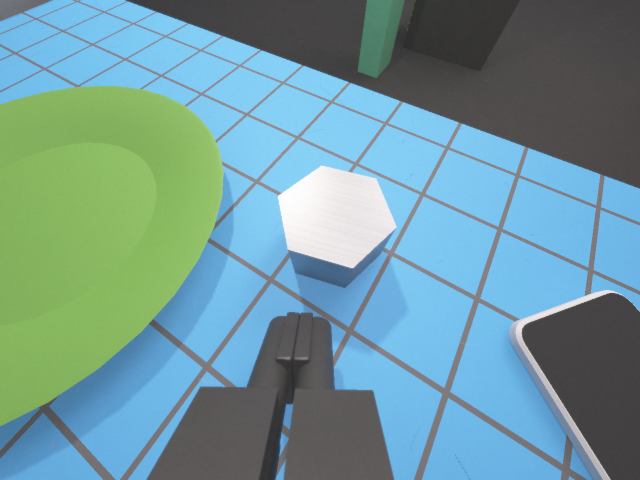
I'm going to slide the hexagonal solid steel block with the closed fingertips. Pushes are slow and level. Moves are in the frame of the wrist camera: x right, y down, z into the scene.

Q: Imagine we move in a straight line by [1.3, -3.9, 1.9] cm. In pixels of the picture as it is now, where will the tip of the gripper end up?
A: [325, 252]

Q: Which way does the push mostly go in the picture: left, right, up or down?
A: up

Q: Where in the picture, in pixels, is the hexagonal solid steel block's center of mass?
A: [333, 228]

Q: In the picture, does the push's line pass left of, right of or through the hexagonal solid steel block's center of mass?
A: Through it

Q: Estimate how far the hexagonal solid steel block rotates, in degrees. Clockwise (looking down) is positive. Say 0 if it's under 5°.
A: 0

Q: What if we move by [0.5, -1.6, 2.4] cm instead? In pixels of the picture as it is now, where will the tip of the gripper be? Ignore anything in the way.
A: [311, 290]

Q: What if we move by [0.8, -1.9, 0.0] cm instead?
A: [316, 294]

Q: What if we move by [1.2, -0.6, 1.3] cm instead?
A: [323, 312]

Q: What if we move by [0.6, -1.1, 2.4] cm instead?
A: [313, 298]
